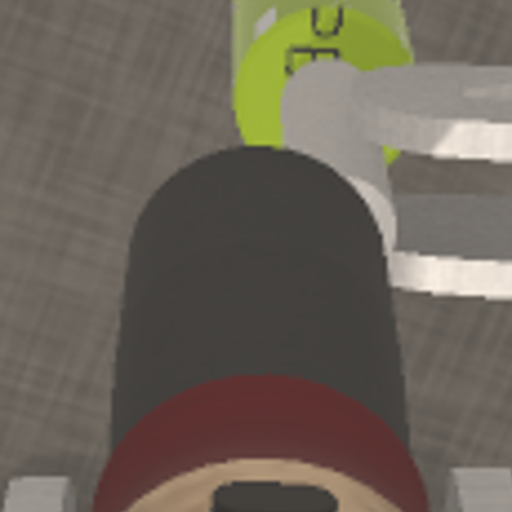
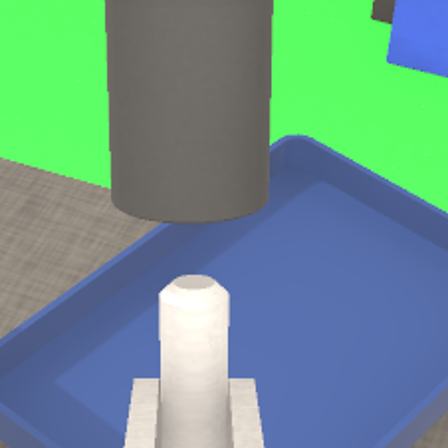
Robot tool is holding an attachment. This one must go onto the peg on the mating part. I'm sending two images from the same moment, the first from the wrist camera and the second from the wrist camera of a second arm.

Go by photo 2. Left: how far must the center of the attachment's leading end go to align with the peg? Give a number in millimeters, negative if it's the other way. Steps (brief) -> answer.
Leading end at (189, 200), peg at (194, 282)
Gap along the axis ≈ 7.2 mm
Pushed straight on, it lands at (190, 263)
Its miss has a component of 4.1 px left
Scale that way ≈ 9.14 px/mm
Offset = 4.1 / 9.14 = 0.4 mm
So: -0.4
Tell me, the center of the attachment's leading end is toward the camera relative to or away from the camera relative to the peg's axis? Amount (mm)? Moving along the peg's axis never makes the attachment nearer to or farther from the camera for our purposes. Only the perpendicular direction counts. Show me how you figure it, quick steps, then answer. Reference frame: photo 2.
Photo 2: leading end at (189, 200), peg at (194, 282)
Photo 1: leading end at (256, 270), peg at (342, 236)
Let g be the gap along the axis, d the offset away from photo 2's camera, and s the offset to the right in photo 2
s ≈ -0.5 mm
In photo 2 it looks 8.8 mm out along the axis: 0.94 g + 0.35 d = 8.8
In photo 1 it looks -5.9 mm across the axis (right is positive): -0.99 d + 0.17 s = -5.9
Solving: g = 7.2 mm, d = 5.9 mm
So: 5.9 mm away
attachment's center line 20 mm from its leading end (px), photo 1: (258, 371)
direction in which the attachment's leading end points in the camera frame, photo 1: [0.00, -0.42, 0.91]
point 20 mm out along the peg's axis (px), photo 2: (194, 92)
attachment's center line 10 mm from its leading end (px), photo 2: (189, 107)
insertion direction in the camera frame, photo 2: [0.00, 0.89, 0.46]
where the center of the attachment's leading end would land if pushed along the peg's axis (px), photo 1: (255, 238)
